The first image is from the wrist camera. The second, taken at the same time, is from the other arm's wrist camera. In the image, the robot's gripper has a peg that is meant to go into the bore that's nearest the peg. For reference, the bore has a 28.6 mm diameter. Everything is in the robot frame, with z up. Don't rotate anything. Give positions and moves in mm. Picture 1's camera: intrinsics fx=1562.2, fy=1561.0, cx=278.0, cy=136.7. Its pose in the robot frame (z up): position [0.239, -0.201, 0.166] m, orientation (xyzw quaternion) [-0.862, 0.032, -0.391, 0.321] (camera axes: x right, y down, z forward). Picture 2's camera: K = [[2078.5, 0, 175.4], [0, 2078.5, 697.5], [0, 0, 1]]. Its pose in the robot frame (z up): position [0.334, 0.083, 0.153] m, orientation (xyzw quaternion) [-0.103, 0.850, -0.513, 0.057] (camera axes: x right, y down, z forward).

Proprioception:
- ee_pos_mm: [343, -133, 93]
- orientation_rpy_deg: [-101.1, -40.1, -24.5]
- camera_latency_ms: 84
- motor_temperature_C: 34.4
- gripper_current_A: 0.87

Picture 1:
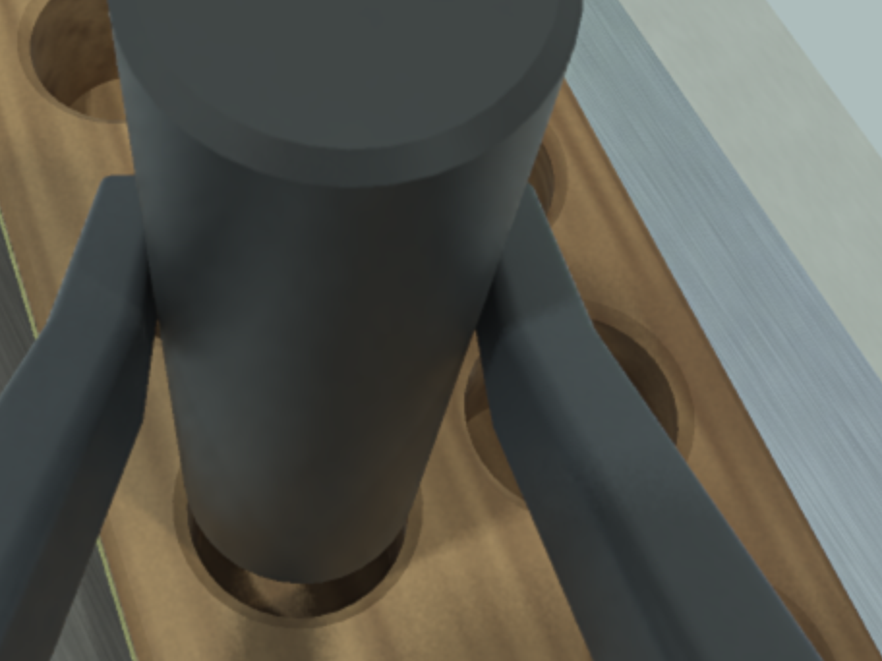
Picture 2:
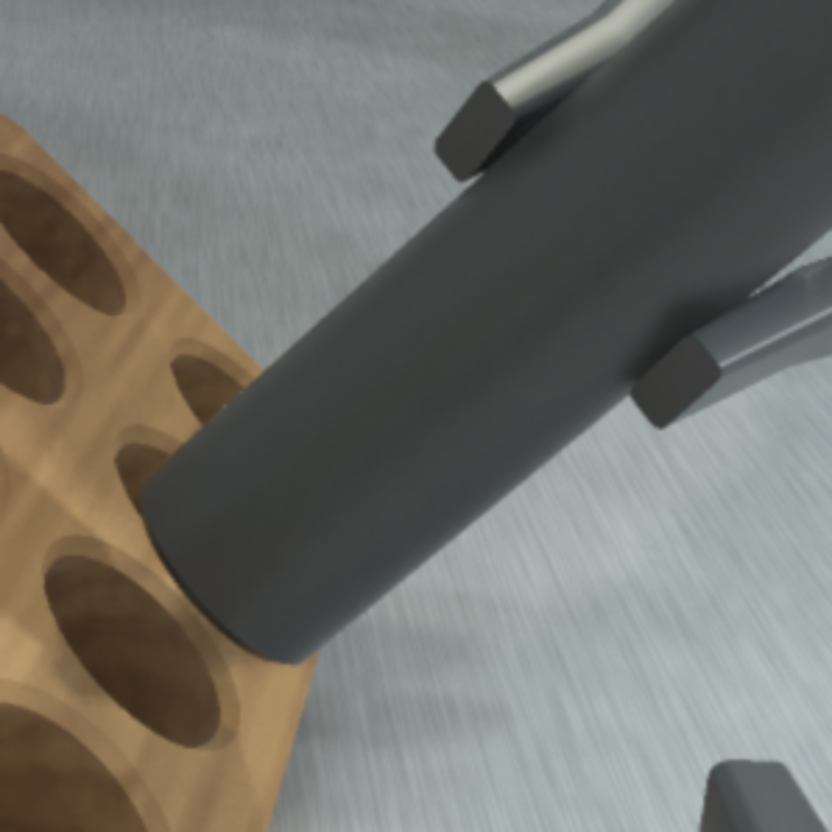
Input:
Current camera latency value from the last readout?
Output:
84 ms
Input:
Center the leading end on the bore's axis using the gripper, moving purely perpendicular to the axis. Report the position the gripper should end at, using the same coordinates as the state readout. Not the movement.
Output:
[343, -133, 93]
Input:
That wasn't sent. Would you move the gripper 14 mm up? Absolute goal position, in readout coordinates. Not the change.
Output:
[343, -133, 107]
